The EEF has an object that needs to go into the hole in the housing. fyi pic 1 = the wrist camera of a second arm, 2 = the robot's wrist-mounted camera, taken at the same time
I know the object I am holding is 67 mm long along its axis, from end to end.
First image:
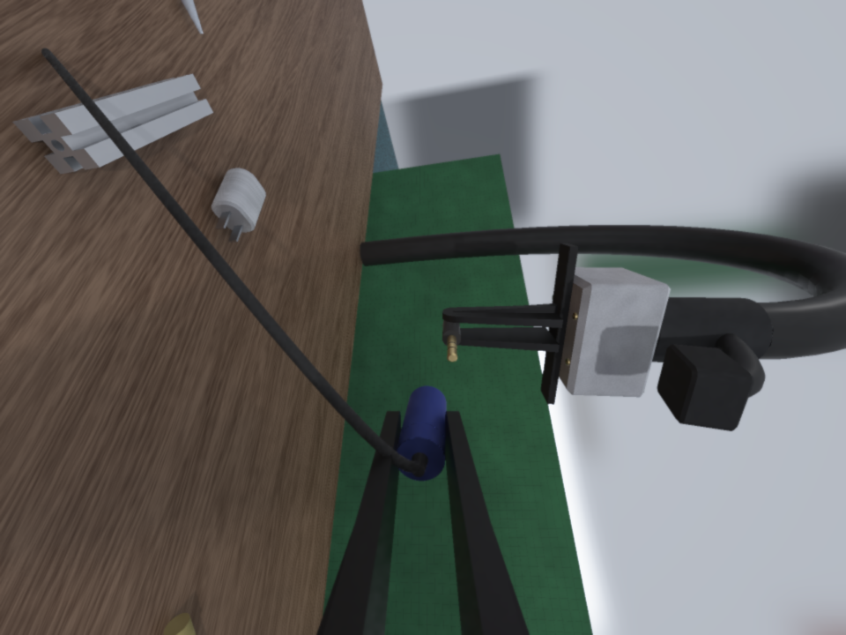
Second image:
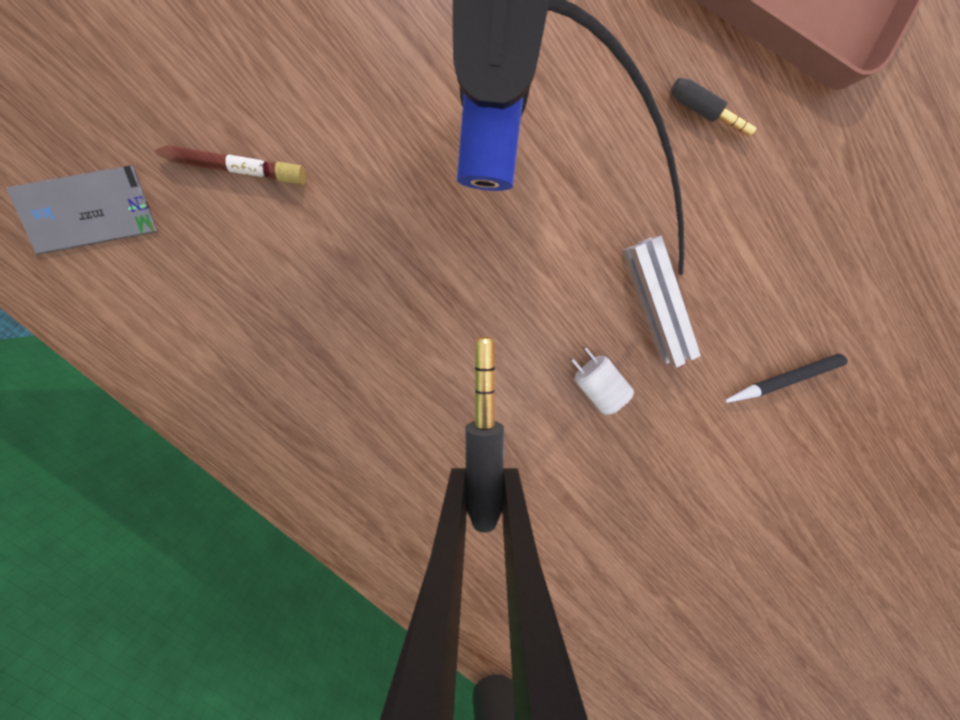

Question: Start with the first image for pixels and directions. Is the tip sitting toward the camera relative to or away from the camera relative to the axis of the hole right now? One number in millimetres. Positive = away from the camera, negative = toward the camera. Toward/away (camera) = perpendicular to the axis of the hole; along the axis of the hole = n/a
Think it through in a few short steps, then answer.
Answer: The first image: tip at (452, 358), hole at (427, 403)
The second image: tip at (484, 338), hole at (484, 183)
Let g be the gap along the axis, d the offset away from the first image's camera, and s the offset to the right in the first image
s ≈ 11.8 mm
In the first image it looks 28.2 mm out along the axis: 0.48 g - 0.87 d + 0.07 s = 28.2
In the second image it looks 43.0 mm out along the axis: 0.98 g + 0.01 d - 0.22 s = 43.0
Solving: g = 46.6 mm, d = -5.8 mm
So: -5.8
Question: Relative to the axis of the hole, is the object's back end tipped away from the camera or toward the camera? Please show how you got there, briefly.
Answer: Tip at (452, 358)
50 mm back along its center line: (451, 328)
If it were straight, that would be at (451, 334)
The difference has a component of 6.5 px toward the camera
At about 1.27 px/mm, that's 6.5 / 1.27 = 5.1 mm
Its back end leans asin(5.1 / 50) = 6° that way, so its tip points away from the camera
So: Toward
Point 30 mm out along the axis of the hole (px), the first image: (430, 376)
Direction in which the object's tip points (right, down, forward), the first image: [-0.07, 0.33, -0.94]
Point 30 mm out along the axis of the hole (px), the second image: (475, 280)
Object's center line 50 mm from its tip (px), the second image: (484, 481)
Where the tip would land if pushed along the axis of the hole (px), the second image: (502, 175)
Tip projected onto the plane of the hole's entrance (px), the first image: (453, 394)
